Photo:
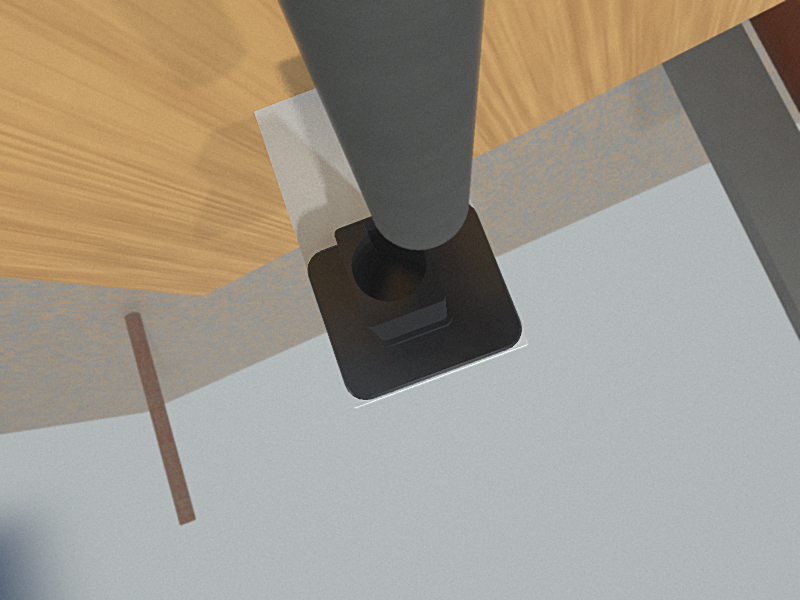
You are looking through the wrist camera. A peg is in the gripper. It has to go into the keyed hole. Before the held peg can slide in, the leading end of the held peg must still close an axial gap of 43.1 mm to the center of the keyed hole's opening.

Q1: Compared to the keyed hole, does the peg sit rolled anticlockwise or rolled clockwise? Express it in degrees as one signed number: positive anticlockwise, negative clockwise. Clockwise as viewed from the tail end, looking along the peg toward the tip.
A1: -11
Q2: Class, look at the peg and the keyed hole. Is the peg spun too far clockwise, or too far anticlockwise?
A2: clockwise
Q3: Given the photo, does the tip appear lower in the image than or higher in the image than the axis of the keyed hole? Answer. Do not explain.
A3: Higher
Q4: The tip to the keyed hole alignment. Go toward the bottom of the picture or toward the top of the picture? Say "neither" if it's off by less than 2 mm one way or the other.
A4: Down
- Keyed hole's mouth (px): [388, 264]
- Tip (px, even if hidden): [419, 203]
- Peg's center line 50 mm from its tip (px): [399, 84]
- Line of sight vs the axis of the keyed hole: 15°
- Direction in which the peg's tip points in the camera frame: [0.09, 0.17, 0.98]
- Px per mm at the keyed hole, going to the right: 3.4
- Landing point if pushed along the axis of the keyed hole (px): [427, 252]
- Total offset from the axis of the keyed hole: 0.012 m
